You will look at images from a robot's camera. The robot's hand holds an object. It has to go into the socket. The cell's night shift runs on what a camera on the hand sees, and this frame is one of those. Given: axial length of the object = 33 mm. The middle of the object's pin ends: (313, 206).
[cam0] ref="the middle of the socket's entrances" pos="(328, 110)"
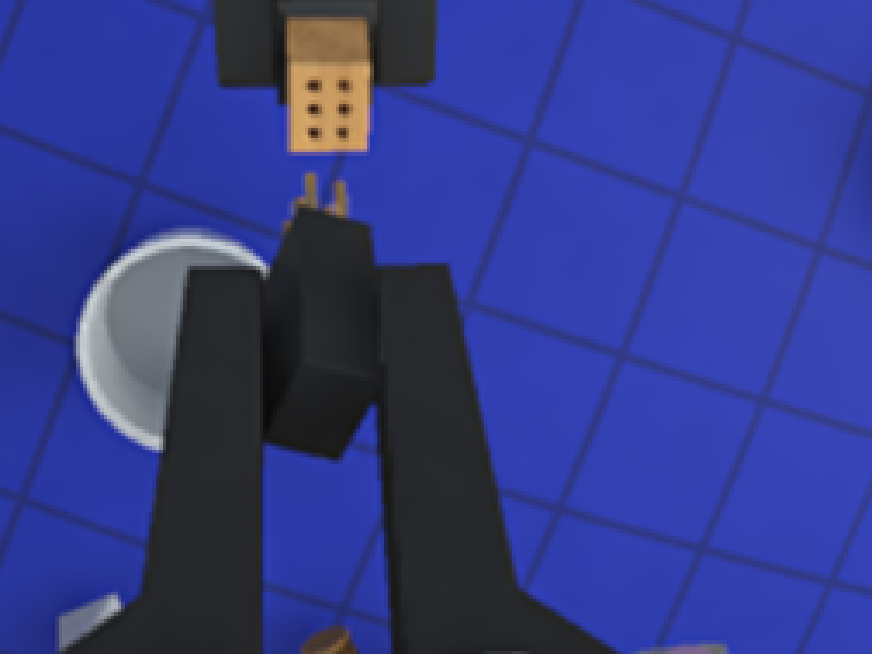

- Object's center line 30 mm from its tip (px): (320, 389)
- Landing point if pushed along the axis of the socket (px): (311, 136)
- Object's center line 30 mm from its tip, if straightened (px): (319, 413)

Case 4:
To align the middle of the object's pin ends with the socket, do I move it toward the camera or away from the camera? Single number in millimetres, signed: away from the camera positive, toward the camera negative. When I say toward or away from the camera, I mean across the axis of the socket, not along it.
-4

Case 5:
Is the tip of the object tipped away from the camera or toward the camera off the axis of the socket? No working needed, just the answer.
Away

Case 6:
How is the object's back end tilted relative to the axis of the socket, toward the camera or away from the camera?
Toward

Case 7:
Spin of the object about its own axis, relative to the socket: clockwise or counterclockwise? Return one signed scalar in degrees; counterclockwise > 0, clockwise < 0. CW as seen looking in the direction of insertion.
-21

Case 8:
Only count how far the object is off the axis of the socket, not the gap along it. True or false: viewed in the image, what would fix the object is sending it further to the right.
True

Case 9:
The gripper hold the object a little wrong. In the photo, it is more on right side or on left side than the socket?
Left side

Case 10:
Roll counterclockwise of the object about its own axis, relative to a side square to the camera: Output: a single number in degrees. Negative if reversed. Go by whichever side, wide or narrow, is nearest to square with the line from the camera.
-23

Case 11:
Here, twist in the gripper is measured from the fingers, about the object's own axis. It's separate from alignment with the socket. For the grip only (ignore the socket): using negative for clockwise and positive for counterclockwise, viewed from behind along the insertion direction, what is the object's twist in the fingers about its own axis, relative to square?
-21°

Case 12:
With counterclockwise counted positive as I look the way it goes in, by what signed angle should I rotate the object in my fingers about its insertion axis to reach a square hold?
21°
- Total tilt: 6 degrees
